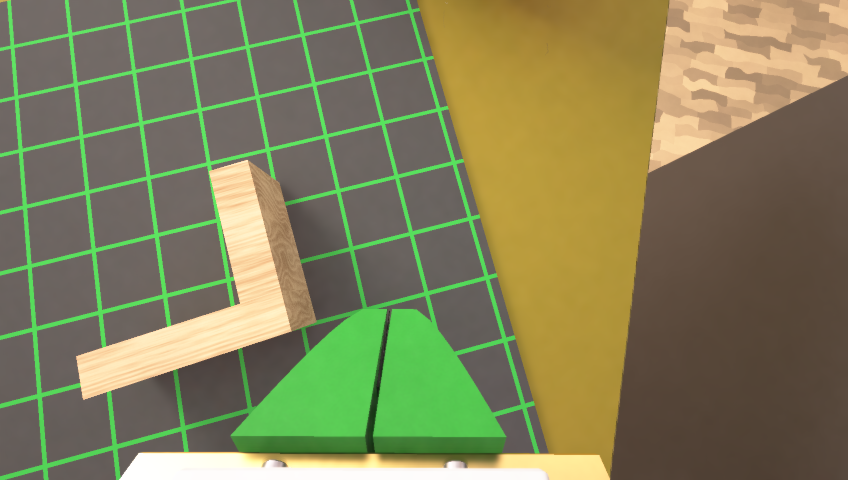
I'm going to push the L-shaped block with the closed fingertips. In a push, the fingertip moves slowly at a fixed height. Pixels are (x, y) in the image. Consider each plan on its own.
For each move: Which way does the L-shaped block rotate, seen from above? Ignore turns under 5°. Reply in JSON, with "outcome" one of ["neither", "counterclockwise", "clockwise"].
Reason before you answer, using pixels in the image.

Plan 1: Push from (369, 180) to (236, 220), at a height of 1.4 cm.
Center of mass: (232, 293)
Looking along the push, its line passes 3.5 cm right of the center of mass.
Pushing on the right turns it counterclockwise.
Answer: {"outcome": "counterclockwise"}

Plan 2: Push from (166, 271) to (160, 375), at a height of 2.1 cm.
Center of mass: (232, 293)
Looking along the push, its line passes 2.8 cm right of the center of mass.
Pushing on the right turns it counterclockwise.
Answer: {"outcome": "counterclockwise"}
